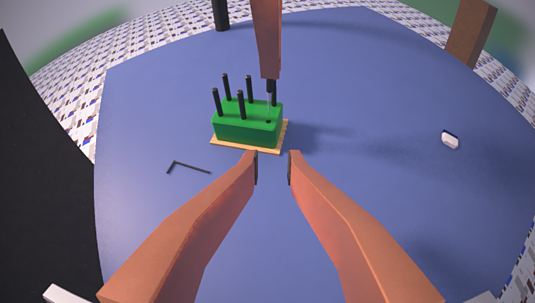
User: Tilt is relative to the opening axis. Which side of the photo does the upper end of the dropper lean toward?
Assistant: The right.
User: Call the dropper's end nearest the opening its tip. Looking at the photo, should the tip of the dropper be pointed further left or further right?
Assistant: It should be pointed further right.
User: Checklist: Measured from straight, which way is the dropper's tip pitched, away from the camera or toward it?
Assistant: The tip is pitched 6° toward the camera.
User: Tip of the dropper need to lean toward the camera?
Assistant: No
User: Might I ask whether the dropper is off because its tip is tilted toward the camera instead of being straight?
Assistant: Yes
